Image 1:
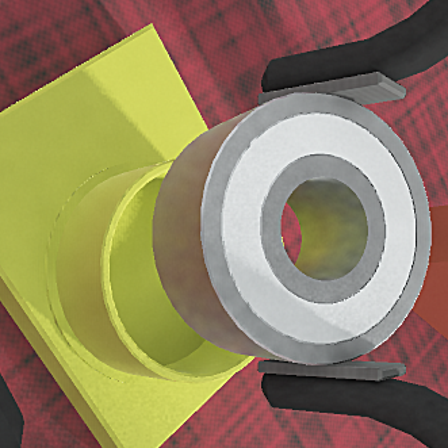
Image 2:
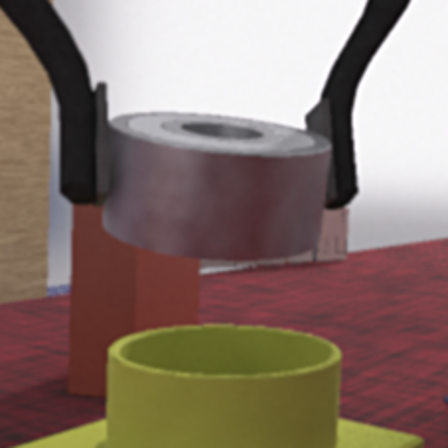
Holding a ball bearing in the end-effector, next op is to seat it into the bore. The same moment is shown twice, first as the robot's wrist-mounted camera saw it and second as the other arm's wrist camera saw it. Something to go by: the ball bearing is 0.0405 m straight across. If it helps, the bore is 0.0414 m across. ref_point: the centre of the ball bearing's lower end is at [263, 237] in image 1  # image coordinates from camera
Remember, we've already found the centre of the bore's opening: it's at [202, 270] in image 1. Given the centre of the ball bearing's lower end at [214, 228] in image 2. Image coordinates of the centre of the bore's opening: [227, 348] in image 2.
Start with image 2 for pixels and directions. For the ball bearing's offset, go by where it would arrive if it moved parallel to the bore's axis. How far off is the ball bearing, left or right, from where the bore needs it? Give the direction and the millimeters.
3.4 mm left
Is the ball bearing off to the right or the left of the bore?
It's off to the left.
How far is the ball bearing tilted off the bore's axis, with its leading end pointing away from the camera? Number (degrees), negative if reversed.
10
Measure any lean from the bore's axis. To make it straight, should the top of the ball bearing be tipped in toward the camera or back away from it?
It should be tipped 10 degrees back away from the camera.
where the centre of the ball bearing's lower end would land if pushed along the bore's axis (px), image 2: [209, 354]
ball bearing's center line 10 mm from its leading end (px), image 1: [294, 233]
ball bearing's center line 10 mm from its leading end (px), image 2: [218, 176]
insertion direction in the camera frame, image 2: [-0.05, 0.99, 0.09]
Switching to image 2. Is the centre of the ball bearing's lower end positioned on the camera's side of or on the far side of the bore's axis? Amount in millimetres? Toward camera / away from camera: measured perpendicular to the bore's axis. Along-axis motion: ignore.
5.7 mm to the camera's side
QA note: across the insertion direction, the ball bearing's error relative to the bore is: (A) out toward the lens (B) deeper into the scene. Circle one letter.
A
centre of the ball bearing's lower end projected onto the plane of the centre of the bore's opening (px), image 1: [183, 245]
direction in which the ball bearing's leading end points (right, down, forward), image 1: [-0.42, 0.00, 0.91]
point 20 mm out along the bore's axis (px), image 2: [231, 248]
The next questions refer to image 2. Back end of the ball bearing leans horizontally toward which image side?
Right
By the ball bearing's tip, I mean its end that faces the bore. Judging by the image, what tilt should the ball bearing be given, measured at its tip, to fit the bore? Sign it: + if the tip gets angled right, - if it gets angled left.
3°
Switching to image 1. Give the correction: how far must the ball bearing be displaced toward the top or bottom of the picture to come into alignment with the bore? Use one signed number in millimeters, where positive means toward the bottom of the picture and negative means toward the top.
+5.2 mm
